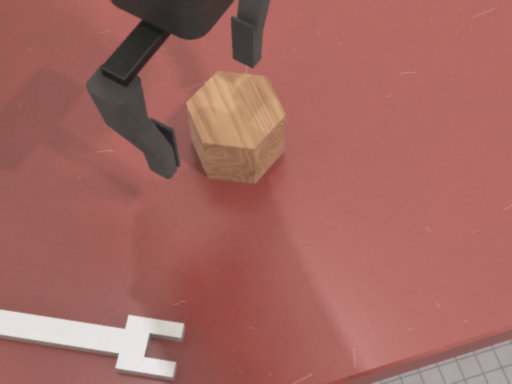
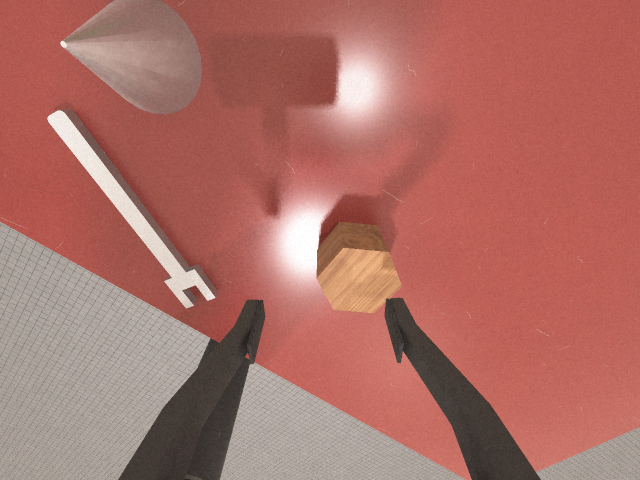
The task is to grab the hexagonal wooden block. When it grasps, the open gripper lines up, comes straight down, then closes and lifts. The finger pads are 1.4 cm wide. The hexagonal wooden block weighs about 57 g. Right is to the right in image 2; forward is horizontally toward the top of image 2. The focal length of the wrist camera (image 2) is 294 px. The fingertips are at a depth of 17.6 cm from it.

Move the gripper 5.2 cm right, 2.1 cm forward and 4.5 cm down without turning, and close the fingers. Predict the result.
A finger hits the hexagonal wooden block on the way in.
